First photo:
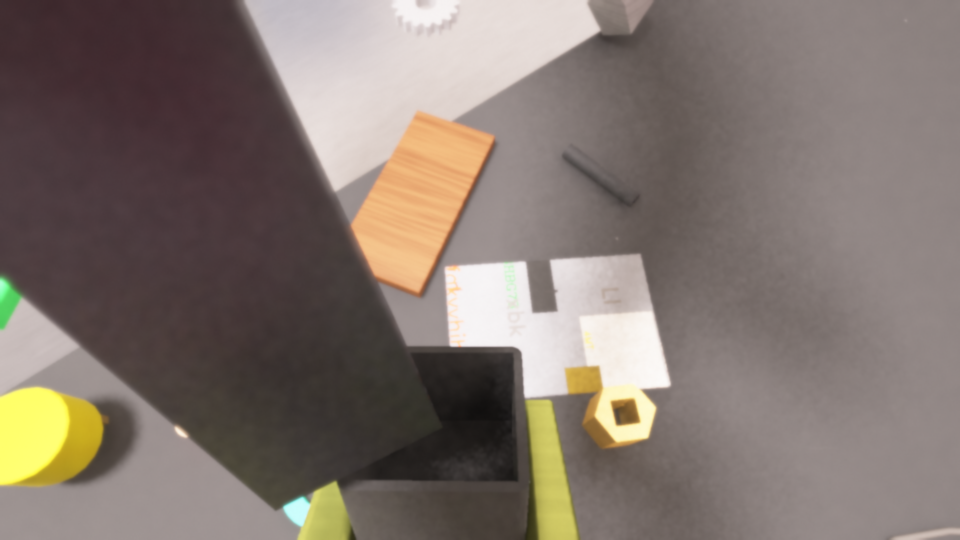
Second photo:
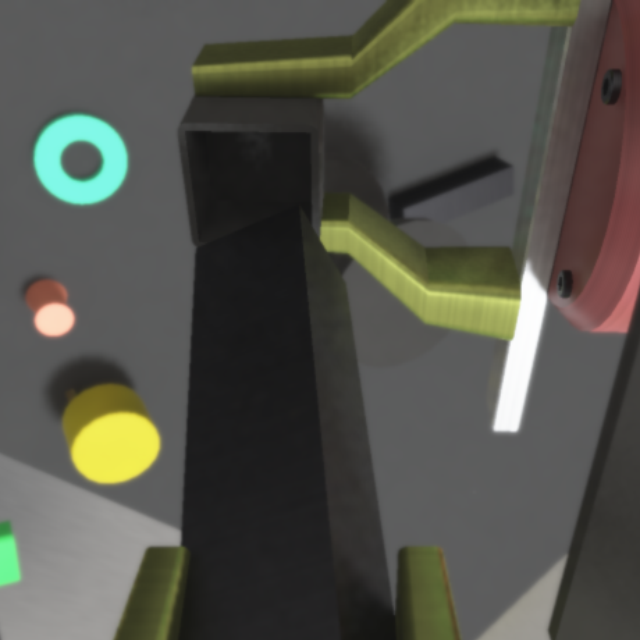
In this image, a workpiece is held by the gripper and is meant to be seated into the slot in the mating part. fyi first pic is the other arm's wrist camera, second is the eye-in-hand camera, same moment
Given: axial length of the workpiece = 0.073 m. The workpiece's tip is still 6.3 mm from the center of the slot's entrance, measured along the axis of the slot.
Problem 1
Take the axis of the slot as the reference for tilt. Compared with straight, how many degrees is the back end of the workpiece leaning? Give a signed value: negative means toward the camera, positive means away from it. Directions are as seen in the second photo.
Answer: +8.0°

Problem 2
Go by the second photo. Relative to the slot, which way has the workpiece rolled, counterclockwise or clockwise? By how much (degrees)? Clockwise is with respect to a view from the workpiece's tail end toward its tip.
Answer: counterclockwise, 24.4°

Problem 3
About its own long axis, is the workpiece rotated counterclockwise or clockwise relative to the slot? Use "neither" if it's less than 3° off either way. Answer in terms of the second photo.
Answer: counterclockwise

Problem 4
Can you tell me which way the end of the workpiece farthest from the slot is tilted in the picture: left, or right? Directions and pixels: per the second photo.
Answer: Right

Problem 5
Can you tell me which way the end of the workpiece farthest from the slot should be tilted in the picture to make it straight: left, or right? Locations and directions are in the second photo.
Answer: Left

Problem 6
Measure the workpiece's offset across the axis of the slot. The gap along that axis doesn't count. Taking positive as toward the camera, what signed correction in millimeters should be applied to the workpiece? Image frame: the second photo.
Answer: +9.3 mm

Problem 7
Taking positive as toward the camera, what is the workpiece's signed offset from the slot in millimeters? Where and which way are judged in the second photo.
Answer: -9.3 mm

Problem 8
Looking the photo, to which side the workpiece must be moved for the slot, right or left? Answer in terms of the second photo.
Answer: Left
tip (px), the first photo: (342, 400)
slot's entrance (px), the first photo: (438, 409)
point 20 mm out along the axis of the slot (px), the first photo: (425, 288)
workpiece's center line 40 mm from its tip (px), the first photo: (103, 59)
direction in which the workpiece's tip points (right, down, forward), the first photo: [0.20, 0.69, 0.69]
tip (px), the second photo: (273, 266)
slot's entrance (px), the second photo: (252, 190)
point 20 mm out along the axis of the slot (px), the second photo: (236, 253)
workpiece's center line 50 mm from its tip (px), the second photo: (288, 540)
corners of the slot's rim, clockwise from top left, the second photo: (184, 130), (310, 132), (312, 244), (199, 242)
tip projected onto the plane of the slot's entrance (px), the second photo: (276, 247)
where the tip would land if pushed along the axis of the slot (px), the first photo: (351, 432)

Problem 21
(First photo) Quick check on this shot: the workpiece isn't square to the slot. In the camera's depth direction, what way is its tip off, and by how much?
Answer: Away from the camera, 3.2°

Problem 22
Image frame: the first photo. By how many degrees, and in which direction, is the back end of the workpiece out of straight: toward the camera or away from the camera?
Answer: 3.2°, toward the camera

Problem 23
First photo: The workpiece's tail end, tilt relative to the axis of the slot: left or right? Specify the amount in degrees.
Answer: left, 11.1°
